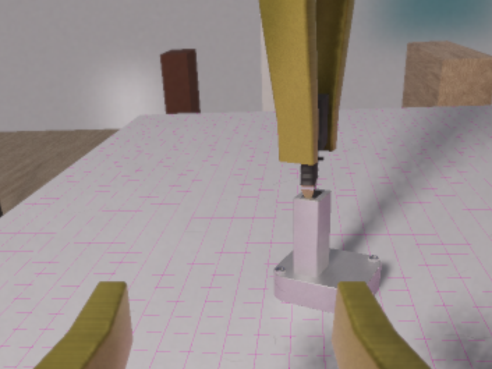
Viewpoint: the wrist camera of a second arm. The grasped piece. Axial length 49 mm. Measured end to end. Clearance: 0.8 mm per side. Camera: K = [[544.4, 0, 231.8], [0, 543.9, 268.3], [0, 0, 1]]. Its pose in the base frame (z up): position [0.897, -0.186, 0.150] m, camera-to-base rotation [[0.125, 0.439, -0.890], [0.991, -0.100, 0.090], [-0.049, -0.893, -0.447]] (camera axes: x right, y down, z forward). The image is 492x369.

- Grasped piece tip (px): (309, 196)
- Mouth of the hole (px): (312, 194)
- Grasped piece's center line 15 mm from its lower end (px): (309, 167)
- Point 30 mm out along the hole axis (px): (313, 135)
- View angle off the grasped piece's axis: 71°
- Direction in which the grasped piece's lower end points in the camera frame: [0.05, 0.89, 0.45]
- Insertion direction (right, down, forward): [0.05, 0.89, 0.45]
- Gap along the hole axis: 0.2 mm
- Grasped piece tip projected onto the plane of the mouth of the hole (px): (309, 196)
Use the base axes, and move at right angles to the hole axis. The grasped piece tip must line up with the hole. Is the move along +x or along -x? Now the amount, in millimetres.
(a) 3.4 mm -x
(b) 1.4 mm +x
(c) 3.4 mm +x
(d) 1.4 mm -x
a
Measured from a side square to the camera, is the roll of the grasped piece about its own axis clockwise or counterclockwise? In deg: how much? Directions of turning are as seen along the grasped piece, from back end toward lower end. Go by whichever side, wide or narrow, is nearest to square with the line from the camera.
Hard to tell from this view: somewhere between 13° clockwise and 18° counterclockwise. I'd look again from closer, or from another side.
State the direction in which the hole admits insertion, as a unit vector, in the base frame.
[0.00, 0.00, -1.00]
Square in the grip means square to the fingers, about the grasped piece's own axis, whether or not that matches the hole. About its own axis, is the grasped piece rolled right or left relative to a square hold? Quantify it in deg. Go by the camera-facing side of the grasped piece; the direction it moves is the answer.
Unclear from this view: probably between 6° left and 25° right. I'd look again from closer, or from another side.
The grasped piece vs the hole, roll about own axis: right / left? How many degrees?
Can't tell exactly from this view: probably between 11° left and 19° right. I'd look again from closer, or from another side.
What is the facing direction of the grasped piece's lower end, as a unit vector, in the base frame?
[0.00, 0.00, -1.00]
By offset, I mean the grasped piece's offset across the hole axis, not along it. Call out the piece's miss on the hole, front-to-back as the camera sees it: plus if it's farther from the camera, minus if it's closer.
-4.0 mm
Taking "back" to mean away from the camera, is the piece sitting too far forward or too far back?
too far forward
